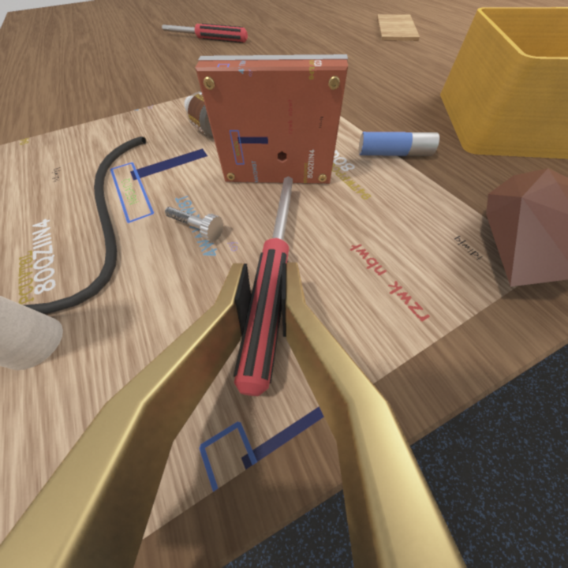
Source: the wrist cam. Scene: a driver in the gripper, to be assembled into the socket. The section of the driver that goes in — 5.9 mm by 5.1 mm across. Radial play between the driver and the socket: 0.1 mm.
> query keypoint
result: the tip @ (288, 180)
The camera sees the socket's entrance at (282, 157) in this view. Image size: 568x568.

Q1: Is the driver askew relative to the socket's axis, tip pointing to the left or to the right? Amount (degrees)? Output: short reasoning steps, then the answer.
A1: Tip at (288, 180)
50 mm back along its center line: (277, 242)
If it were straight, that would be at (283, 243)
The difference has a component of 6.4 px to the left
At about 1.98 px/mm, that's 6.4 / 1.98 = 3.2 mm
Its back end leans asin(3.2 / 50) = 4° that way, so its tip points to the right
Final answer: Right, 4°

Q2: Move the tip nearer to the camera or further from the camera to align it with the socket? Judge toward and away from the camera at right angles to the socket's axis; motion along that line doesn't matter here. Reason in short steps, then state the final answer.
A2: Tip at (288, 180), socket at (282, 157)
Gap along the axis ≈ 9.0 mm
Pushed straight in, it lands at (289, 171)
Its miss has a component of 13.2 px further from the camera
Scale that way ≈ 1.52 px/mm
Offset = 13.2 / 1.52 = 8.7 mm
Final answer: Nearer

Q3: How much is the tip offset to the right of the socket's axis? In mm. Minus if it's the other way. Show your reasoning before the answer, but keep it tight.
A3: Tip at (288, 180), socket at (282, 157)
Gap along the axis ≈ 9.0 mm
Pushed straight in, it lands at (289, 171)
Its miss has a component of 8.3 px to the right
Scale that way ≈ 1.63 px/mm
Offset = 8.3 / 1.63 = 5.1 mm
Final answer: 5.1

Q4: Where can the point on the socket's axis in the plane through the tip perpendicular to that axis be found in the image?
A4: (281, 166)
